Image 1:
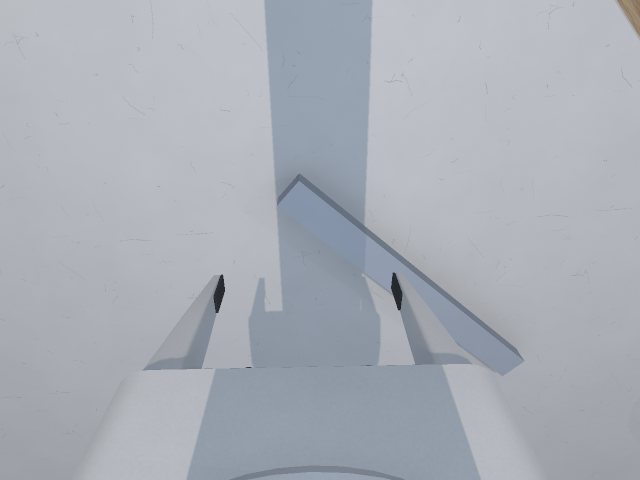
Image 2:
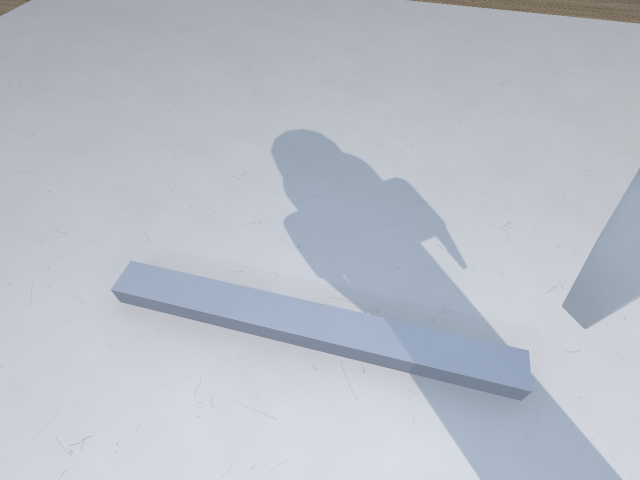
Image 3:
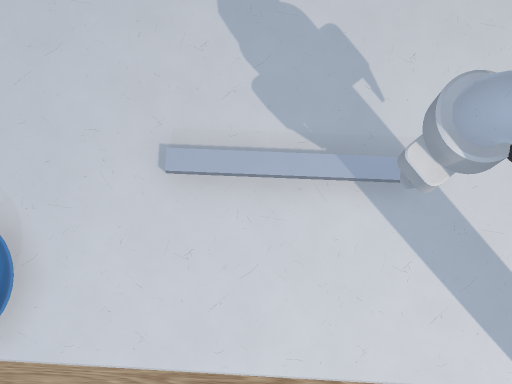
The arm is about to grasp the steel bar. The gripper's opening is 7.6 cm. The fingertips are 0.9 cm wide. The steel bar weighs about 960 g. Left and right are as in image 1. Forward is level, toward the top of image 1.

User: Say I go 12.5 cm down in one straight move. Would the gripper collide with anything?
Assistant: No.
